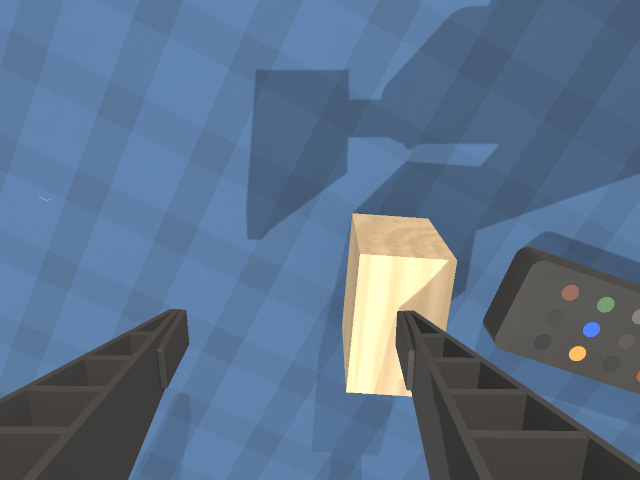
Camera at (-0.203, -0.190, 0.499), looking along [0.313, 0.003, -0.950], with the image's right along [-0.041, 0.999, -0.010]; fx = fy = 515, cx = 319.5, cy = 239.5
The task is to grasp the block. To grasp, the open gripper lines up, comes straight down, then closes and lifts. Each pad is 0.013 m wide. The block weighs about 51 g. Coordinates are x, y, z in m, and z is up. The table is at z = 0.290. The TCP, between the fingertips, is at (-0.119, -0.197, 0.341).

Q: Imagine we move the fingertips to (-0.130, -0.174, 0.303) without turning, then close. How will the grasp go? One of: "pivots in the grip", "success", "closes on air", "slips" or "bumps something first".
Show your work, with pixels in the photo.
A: Open fingertips: (267, 260) and (442, 261)
Their height above the table: 0.013 m
Way in: clear.
The fingers overlap it by 0.037 m from their tips.
Width at the pads: 0.033 m
Once gripped, the pads press on it about 5° from head-on.
Weight: about 51 g
Center of mass: (390, 298), 0.011 m horizontally from the middle of where it's gripped
The pads can hold that.
Answer: success

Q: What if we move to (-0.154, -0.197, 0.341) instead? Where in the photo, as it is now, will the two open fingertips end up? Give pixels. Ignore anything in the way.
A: (184, 231) and (405, 232)

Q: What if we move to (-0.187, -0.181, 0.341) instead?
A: (234, 126) and (471, 127)

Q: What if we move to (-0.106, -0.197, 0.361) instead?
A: (173, 394) and (400, 396)
